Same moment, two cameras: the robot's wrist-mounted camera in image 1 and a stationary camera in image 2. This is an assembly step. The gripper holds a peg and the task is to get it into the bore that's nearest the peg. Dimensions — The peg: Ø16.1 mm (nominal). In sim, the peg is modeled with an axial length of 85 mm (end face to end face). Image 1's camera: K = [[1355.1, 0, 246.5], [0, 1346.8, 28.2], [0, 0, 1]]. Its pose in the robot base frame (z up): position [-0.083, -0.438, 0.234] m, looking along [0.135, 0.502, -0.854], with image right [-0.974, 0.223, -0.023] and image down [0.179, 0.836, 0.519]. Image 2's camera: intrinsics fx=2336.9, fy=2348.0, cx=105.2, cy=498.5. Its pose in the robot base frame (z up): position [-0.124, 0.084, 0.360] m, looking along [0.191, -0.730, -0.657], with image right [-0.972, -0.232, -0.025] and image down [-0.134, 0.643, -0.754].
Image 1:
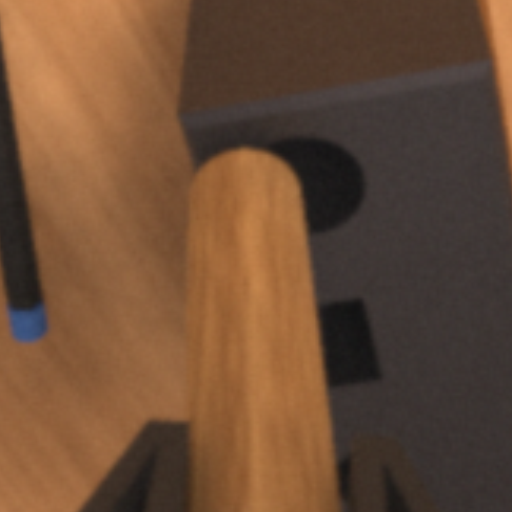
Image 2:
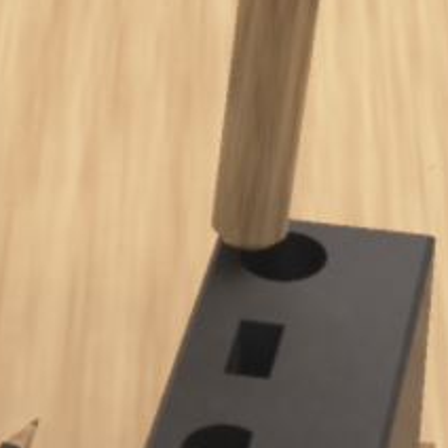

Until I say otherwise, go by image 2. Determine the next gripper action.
Tilt the peg's tail end 6 degrees left and 6 degrees toward the camera, pivoting on its tip. Shift the peg 7.6 mm right and 4.1 mm toward the camera. Then guide it straight in.
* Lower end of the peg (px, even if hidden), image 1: (244, 191)
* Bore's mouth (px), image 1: (303, 187)
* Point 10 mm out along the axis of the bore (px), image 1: (304, 230)
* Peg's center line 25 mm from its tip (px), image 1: (249, 289)
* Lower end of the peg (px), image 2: (247, 235)
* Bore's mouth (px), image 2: (283, 256)
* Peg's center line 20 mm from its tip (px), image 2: (259, 149)
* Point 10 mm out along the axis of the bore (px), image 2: (284, 216)
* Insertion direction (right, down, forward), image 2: [0.03, 0.75, 0.66]
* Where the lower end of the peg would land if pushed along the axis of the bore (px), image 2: (247, 244)
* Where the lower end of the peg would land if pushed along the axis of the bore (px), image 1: (245, 181)
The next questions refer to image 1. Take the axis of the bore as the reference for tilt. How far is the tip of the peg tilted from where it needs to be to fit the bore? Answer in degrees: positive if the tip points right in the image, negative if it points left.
-3°
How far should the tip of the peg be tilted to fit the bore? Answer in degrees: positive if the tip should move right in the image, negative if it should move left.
+3°
